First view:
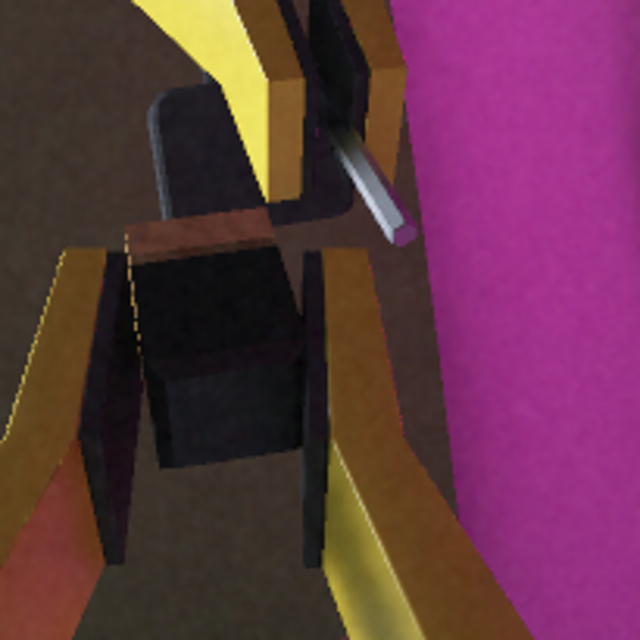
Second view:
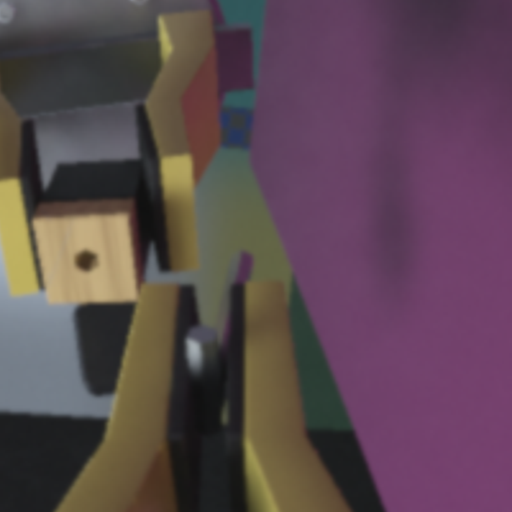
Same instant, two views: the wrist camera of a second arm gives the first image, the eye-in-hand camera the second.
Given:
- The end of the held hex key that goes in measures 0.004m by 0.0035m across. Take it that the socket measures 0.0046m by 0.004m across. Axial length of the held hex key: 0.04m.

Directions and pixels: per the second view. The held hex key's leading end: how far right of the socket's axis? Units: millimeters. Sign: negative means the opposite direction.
+26
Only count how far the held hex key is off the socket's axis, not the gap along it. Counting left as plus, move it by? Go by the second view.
26 mm
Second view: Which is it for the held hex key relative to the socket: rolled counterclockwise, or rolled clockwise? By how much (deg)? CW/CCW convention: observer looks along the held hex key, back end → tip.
Unclear from this view: probably between 23.0 degrees clockwise and 7.0 degrees counterclockwise. I'd look again from closer, or from another side.
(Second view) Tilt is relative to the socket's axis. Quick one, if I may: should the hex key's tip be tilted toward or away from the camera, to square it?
Away
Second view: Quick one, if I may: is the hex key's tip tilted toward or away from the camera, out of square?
Toward
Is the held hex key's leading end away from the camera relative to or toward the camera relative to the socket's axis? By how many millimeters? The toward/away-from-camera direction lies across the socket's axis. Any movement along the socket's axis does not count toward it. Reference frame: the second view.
toward, 7 mm
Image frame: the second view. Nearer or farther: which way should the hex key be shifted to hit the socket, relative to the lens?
Farther
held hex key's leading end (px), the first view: [404, 235]
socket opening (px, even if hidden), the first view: [198, 270]
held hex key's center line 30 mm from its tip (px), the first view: [324, 106]
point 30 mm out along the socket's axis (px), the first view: [167, 133]
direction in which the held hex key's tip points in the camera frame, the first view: [0.31, 0.67, -0.68]
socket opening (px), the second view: [87, 261]
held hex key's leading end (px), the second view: [242, 259]
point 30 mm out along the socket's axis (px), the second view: [56, 370]
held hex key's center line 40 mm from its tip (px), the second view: [206, 423]
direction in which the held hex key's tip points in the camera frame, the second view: [0.10, -0.63, 0.77]
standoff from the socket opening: 2 mm
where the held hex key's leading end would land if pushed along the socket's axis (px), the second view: [242, 253]
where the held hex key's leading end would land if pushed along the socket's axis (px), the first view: [409, 245]
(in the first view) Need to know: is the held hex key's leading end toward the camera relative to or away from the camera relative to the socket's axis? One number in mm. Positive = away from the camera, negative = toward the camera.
+8
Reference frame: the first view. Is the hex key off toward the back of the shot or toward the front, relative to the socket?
Toward the back
